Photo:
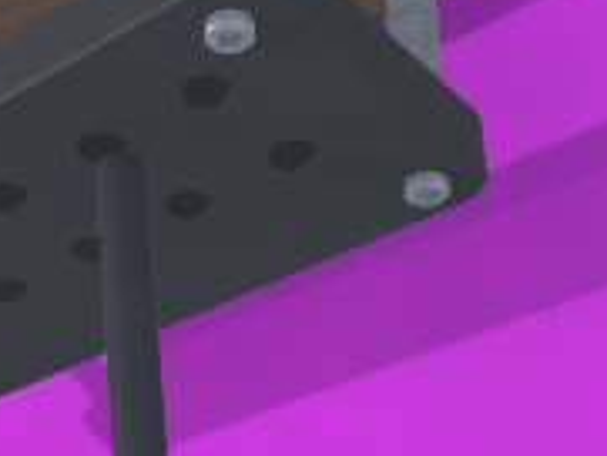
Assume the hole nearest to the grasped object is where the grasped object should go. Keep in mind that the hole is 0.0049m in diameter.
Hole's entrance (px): [102, 147]
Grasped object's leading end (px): [121, 167]
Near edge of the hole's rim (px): [102, 131]
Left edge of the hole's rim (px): [75, 147]
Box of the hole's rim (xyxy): [75, 131, 128, 162]
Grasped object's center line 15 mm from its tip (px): [130, 306]
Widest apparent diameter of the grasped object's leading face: 51 px
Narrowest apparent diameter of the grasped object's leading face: 30 px
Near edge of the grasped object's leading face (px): [122, 151]
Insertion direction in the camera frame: [0.00, -0.90, 0.43]
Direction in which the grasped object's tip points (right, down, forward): [-0.06, -0.89, 0.45]
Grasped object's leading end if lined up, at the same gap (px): [101, 175]
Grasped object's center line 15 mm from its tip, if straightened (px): [119, 309]
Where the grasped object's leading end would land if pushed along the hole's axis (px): [122, 138]
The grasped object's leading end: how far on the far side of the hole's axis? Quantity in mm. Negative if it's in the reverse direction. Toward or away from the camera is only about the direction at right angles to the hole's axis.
-1.5
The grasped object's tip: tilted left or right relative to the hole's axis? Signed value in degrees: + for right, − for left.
-3
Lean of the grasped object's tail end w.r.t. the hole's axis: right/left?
Right
